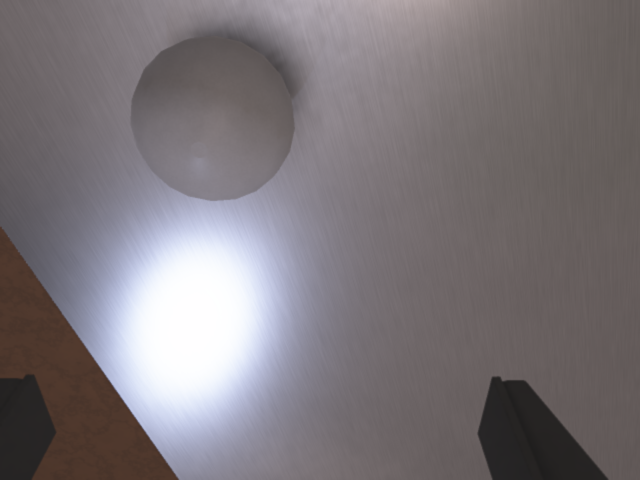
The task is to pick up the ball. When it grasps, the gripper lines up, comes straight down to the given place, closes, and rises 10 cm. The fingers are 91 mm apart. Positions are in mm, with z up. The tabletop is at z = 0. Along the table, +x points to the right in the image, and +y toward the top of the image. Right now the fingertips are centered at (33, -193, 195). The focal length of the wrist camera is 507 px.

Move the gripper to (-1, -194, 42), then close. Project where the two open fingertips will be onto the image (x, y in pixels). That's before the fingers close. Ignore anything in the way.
(124, 147) and (318, 149)

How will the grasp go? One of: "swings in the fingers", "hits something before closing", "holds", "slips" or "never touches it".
holds

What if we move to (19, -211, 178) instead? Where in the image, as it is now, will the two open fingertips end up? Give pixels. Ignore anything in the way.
(43, 399) and (400, 401)

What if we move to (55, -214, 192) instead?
(172, 454) and (555, 455)

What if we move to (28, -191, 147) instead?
(105, 266) and (421, 268)

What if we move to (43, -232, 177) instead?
(151, 448) and (477, 449)

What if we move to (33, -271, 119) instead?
(183, 388) and (401, 389)
